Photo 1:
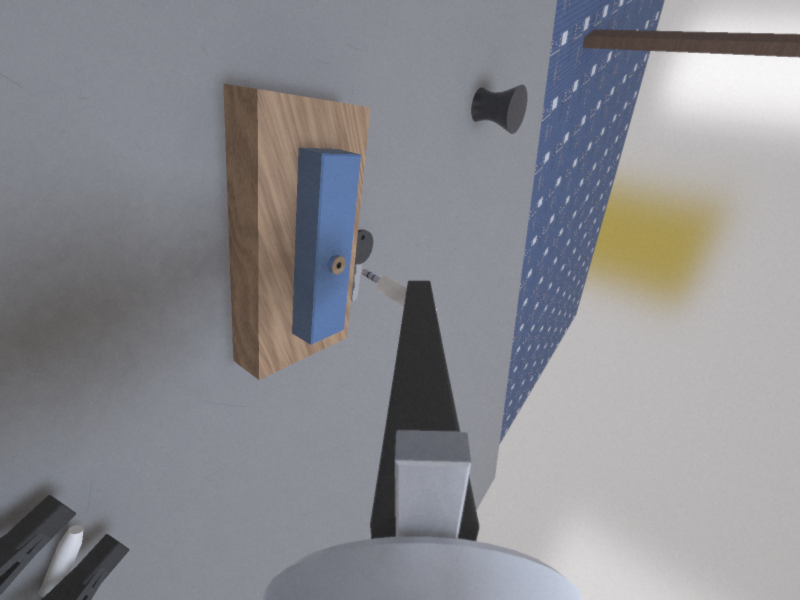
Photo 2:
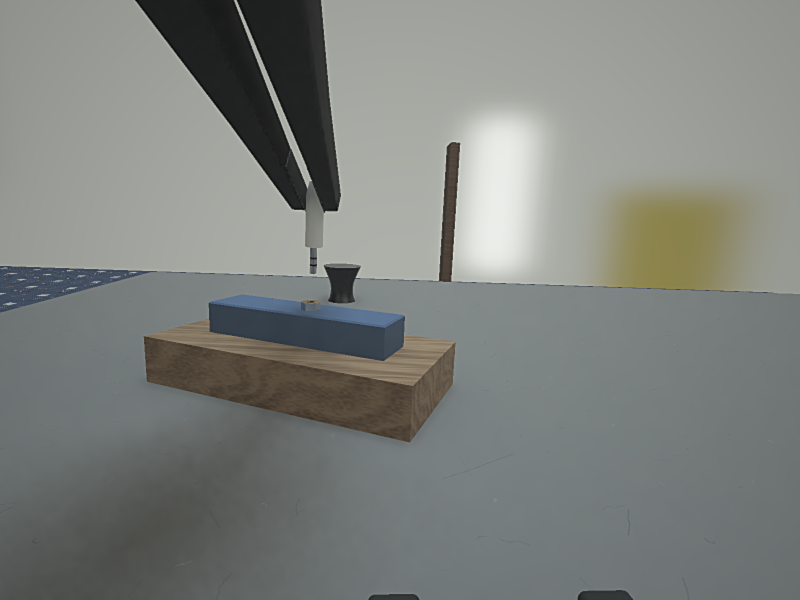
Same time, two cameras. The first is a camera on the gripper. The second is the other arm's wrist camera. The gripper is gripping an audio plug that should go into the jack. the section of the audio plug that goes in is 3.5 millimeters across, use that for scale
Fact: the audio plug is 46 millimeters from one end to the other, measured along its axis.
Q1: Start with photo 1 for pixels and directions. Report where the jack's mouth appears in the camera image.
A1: [338, 265]

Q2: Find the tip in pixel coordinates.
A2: [363, 271]

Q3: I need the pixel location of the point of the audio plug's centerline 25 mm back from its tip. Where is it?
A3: [399, 293]

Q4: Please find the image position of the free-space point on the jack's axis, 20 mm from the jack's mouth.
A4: [367, 278]

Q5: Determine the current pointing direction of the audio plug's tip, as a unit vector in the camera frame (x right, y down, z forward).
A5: [-0.73, -0.44, 0.52]

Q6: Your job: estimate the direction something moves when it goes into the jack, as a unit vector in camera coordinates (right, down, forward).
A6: [-0.79, -0.35, 0.50]

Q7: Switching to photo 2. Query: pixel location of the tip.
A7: [313, 273]

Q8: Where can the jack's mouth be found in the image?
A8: [310, 301]

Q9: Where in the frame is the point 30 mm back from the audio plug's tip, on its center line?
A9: [314, 213]

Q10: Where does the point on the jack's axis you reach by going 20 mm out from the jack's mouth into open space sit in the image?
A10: [311, 262]

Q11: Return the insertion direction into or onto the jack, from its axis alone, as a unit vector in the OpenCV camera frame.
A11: [-0.04, 0.98, 0.19]

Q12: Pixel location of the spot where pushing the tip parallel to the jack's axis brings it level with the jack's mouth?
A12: [312, 300]

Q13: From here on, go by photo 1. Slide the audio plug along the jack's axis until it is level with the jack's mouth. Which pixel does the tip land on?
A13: [343, 262]

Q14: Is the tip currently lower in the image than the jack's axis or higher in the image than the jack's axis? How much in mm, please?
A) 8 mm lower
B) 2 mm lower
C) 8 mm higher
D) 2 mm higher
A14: D

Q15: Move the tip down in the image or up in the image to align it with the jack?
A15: Down

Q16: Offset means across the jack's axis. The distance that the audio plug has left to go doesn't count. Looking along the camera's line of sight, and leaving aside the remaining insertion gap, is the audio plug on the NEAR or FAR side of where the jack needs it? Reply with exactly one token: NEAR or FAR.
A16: FAR

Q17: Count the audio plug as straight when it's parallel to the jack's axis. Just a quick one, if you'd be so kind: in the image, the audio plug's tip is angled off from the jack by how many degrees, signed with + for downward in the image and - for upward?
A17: -6°

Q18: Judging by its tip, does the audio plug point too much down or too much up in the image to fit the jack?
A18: up

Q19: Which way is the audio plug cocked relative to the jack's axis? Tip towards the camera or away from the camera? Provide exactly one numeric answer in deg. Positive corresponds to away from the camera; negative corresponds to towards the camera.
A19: 2
